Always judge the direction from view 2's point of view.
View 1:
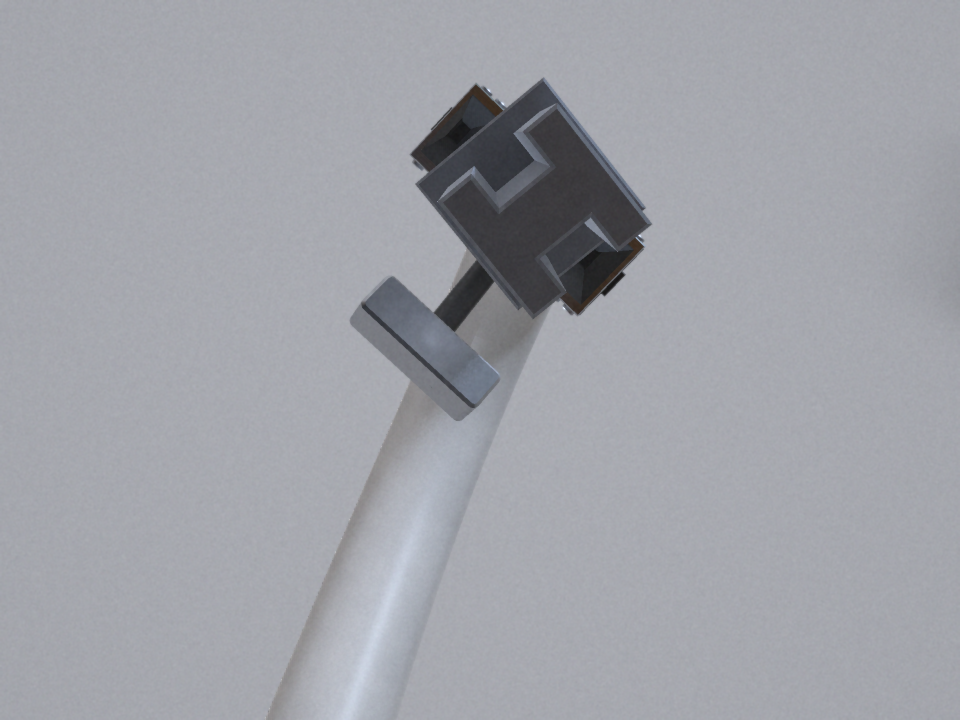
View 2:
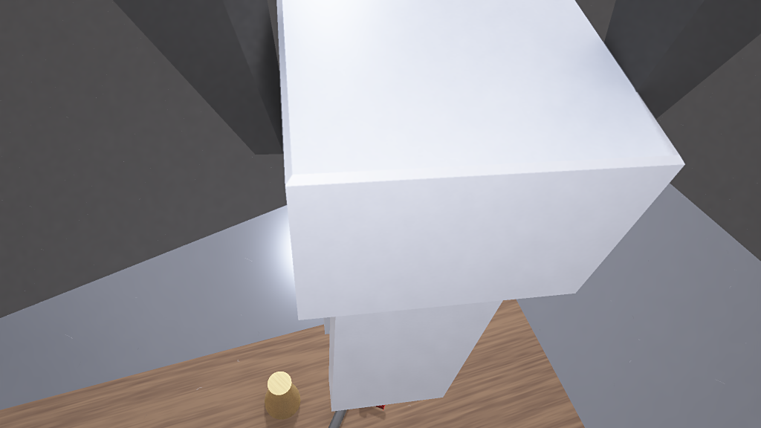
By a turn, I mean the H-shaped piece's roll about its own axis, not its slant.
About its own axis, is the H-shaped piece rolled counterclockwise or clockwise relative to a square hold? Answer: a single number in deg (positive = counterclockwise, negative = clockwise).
7
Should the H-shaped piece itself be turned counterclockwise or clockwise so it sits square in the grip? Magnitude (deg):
Clockwise, 7°
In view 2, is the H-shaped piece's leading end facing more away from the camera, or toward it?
Away
